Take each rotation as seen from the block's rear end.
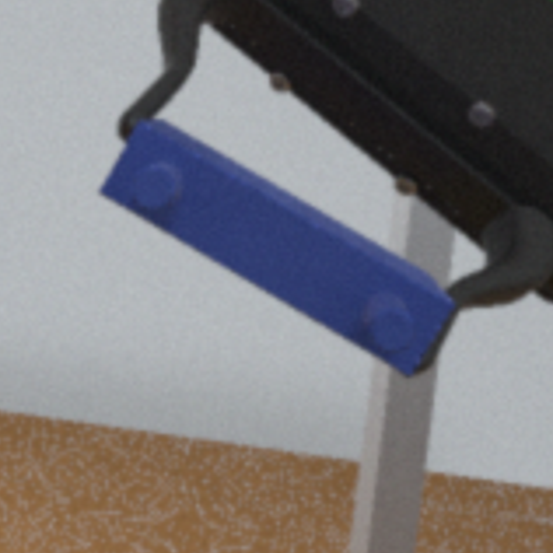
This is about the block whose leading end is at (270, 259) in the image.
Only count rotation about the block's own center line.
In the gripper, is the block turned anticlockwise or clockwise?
Clockwise
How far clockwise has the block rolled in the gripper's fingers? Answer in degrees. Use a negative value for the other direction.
10
